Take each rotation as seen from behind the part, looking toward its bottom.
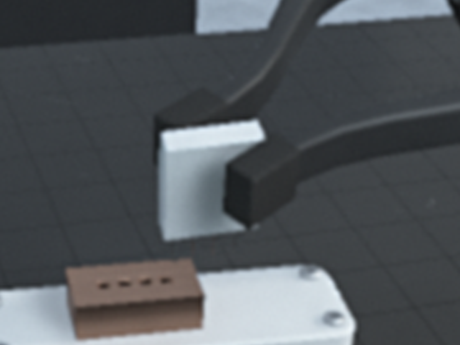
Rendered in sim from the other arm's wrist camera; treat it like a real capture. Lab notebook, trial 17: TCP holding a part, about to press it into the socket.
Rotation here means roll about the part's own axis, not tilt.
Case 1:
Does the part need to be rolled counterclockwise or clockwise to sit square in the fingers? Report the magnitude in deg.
counterclockwise, 31°
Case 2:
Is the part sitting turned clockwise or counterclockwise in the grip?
clockwise
